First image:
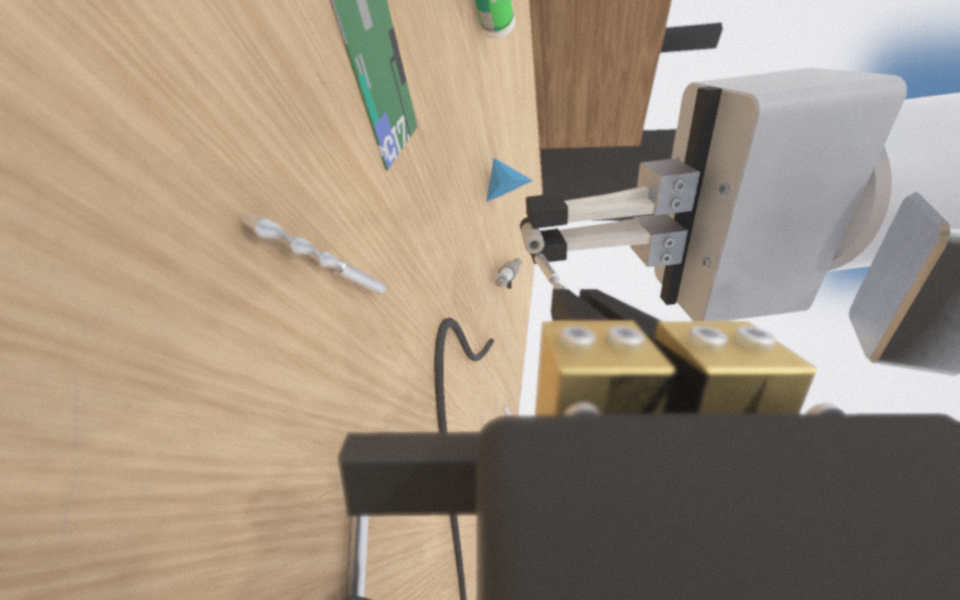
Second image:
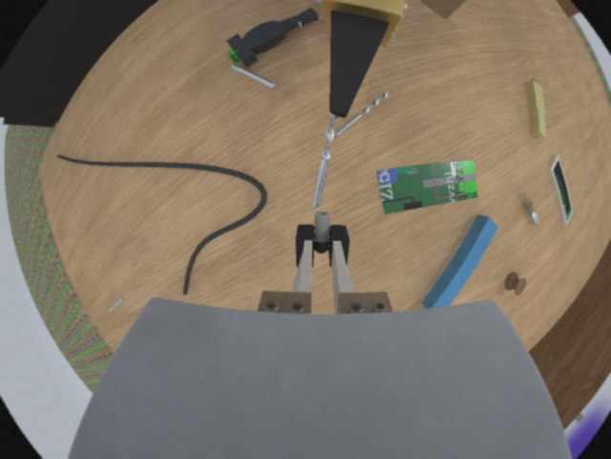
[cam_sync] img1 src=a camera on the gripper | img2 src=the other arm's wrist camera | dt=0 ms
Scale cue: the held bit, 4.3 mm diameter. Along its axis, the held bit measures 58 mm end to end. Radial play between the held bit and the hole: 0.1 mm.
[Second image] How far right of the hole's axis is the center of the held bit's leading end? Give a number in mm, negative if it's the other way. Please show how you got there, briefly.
Leading end at [315, 206], hole at [322, 213]
Gap along the axis ≈ 4.6 mm
Pushed straight in, it lands at [315, 214]
Its miss has a component of 7.2 px left
Scale that way ≈ 1.86 px/mm
Offset = 7.2 / 1.86 = 3.9 mm
Answer: -3.9
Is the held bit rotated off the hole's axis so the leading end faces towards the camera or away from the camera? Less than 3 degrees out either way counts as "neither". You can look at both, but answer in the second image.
away
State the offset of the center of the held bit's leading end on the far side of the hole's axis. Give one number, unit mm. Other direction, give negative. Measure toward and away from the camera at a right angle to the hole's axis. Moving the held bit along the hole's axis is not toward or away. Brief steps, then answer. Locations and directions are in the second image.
The second image: leading end at [315, 206], hole at [322, 213]
The first image: leading end at [539, 258], hole at [534, 245]
Let g be the gap along the axis, d the offset away from the second image's camera, and s the offset to the right in the second image
s ≈ -3.9 mm
In the second image it looks 3.8 mm out along the axis: 0.93 g + 0.36 d + 0.01 s = 3.8
In the first image it looks 0.5 mm across the axis (right is positive): -0.97 d + 0.25 s = 0.5
Solving: g = 4.7 mm, d = -1.5 mm
Answer: -1.5
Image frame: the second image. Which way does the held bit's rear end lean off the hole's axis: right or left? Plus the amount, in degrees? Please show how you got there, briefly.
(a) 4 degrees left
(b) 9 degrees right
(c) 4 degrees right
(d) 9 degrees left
Leading end at [315, 206]
30 mm back along its center line: [326, 150]
If it were straight, that would be at [316, 148]
The difference has a component of 10.0 px right
At about 2.06 px/mm, that's 10.0 / 2.06 = 4.9 mm
Its rear end leans asin(4.9 / 30) = 9° that way, so its leading end points left
Answer: b
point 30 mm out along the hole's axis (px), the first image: [545, 281]
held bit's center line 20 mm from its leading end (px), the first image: [550, 274]
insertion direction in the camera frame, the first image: [-0.02, -0.56, 0.83]
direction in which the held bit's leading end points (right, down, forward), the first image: [-0.07, -0.41, 0.91]
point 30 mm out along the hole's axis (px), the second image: [324, 157]
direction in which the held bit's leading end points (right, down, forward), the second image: [-0.17, 0.85, 0.50]
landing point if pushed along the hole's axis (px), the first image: [537, 253]
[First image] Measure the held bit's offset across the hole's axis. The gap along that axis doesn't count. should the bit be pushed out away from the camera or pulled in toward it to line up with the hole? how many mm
pulled in toward the camera, 4.1 mm
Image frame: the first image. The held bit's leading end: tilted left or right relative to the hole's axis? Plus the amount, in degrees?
6 degrees left
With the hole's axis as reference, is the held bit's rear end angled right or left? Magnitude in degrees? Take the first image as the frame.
6 degrees right
